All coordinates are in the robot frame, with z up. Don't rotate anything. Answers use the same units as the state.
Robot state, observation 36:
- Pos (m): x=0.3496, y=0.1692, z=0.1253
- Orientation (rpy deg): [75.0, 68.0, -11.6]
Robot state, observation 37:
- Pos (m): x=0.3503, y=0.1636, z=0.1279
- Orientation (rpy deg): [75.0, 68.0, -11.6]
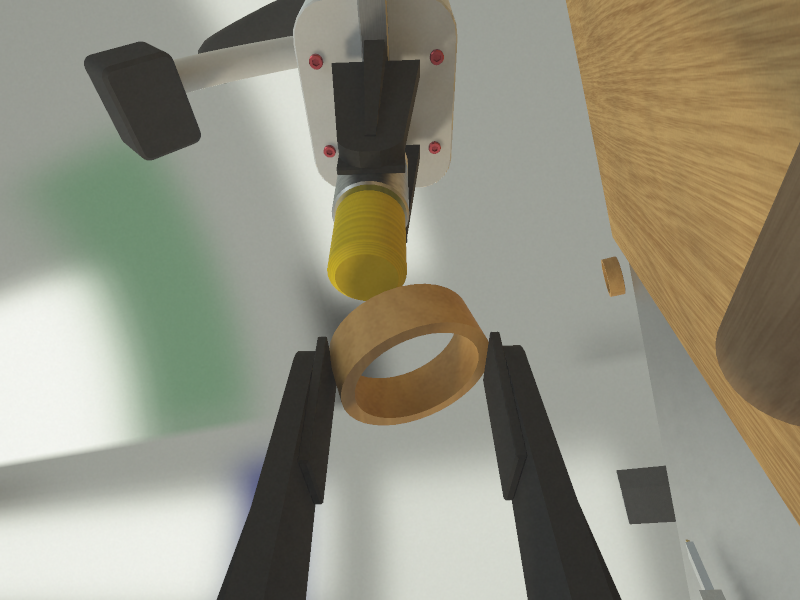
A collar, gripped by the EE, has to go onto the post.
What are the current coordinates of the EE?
x=0.3503, y=0.1636, z=0.1279

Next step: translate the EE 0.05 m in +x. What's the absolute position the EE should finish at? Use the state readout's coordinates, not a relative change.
x=0.4003, y=0.1636, z=0.1279

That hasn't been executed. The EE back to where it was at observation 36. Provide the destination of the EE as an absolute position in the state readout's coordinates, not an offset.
x=0.3496, y=0.1692, z=0.1253
